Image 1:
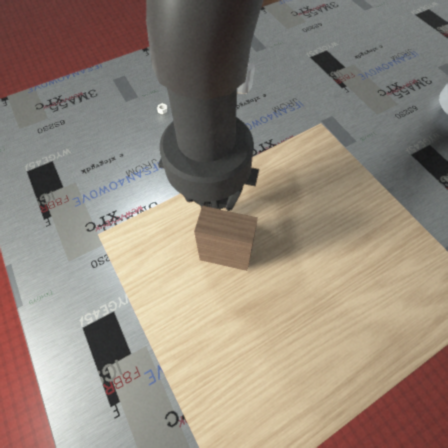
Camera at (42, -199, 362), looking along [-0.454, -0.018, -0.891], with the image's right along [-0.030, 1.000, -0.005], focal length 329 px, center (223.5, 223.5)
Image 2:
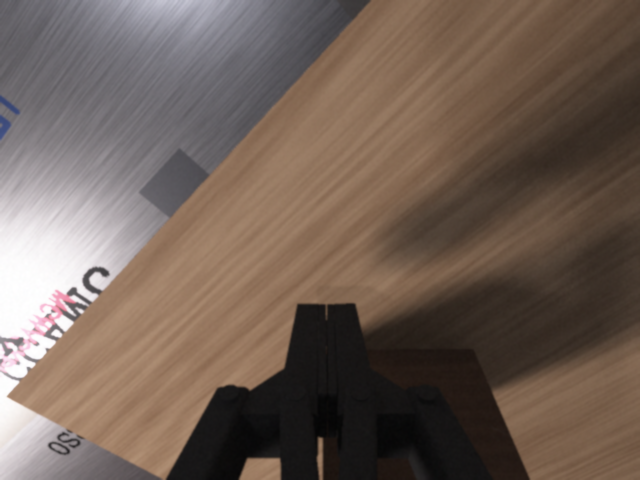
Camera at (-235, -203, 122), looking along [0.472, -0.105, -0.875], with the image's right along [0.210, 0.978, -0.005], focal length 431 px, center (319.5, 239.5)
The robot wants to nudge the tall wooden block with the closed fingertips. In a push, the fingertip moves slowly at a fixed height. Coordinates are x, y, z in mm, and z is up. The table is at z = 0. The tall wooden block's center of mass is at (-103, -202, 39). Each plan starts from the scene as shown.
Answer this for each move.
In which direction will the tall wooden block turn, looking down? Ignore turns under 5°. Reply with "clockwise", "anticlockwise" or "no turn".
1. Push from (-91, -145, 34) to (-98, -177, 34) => no turn
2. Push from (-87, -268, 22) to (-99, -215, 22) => no turn
